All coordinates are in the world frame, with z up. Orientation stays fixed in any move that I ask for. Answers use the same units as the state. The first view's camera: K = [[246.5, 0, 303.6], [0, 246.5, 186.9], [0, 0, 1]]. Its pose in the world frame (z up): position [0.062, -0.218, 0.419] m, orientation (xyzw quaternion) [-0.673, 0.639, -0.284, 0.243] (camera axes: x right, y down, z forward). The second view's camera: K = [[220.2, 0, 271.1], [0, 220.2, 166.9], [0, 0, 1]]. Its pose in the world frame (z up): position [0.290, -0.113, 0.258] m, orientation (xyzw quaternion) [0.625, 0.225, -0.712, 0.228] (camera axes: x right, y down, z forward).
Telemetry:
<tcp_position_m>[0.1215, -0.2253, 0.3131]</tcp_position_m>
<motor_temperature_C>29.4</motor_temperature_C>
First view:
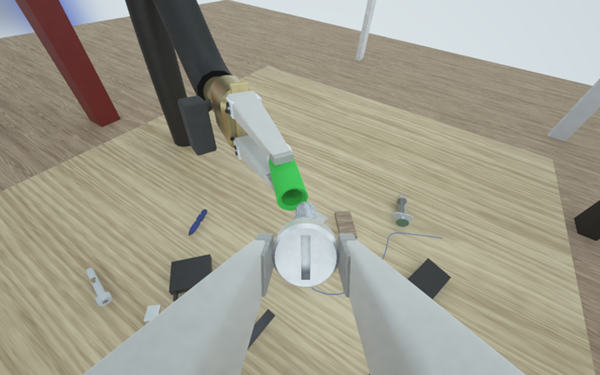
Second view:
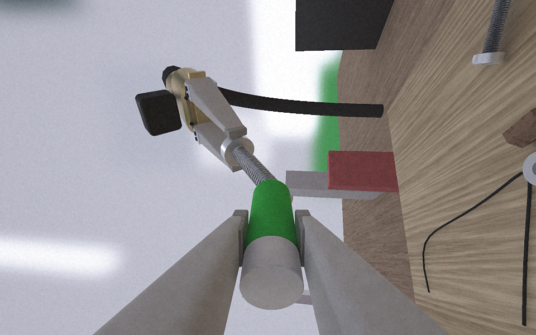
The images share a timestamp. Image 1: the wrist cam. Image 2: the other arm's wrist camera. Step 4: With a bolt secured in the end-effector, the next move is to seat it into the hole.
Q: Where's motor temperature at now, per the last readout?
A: 29.4 C
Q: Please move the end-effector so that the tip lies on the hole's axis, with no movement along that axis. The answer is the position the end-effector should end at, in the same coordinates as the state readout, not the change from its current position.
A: [0.1202, -0.2159, 0.3220]
